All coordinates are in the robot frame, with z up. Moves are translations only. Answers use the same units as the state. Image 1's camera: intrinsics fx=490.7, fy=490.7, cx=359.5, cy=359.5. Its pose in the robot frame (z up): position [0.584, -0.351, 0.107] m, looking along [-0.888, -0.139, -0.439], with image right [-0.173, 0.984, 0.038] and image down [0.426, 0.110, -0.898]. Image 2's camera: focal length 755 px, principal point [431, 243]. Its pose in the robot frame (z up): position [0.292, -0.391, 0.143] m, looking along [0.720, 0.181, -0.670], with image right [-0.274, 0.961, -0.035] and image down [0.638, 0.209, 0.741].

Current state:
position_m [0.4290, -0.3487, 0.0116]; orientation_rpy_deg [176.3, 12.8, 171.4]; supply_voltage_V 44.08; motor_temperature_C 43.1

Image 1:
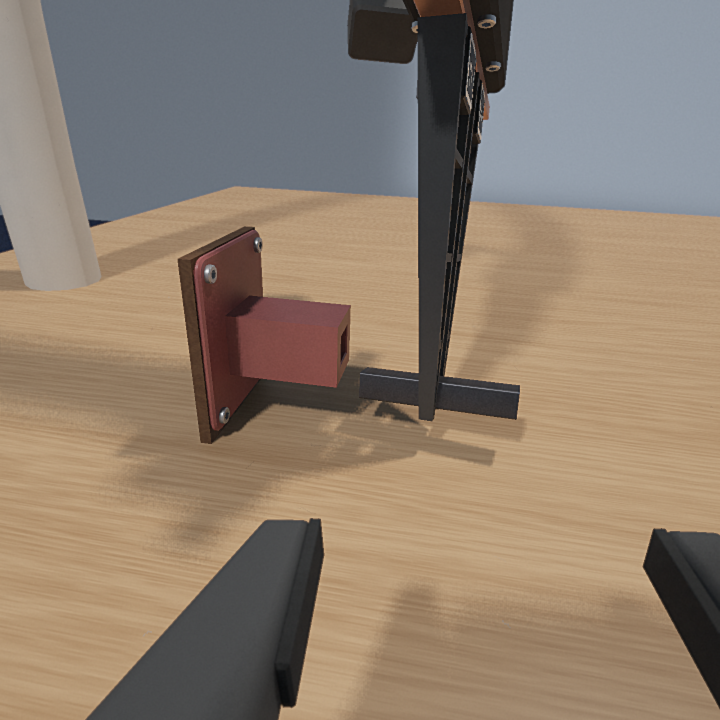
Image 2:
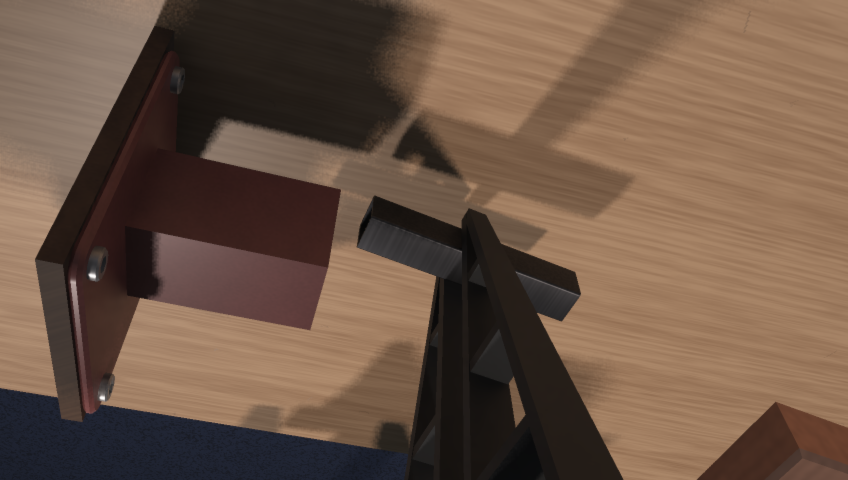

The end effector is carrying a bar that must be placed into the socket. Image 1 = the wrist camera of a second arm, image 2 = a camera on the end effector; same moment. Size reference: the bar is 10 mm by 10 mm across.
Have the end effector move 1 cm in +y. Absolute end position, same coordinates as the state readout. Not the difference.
[0.4290, -0.3387, 0.0116]
